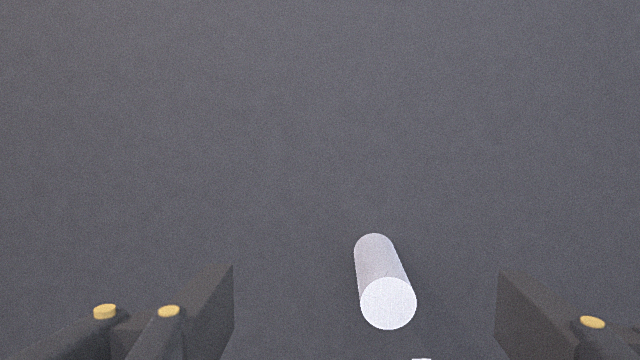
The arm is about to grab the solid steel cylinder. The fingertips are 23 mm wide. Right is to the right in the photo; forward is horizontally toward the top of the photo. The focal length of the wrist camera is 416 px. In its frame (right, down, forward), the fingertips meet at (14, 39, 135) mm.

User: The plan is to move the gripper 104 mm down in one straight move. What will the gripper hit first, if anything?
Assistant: The table

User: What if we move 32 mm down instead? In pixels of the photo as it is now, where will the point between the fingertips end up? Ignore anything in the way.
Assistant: (358, 265)

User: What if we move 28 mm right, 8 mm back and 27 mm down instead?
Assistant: (431, 290)

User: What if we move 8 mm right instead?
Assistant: (389, 301)

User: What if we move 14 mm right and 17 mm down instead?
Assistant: (398, 280)

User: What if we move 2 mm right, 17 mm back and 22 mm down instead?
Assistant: (363, 317)

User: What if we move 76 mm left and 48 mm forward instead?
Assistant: (123, 151)

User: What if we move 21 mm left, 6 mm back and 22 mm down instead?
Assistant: (305, 289)
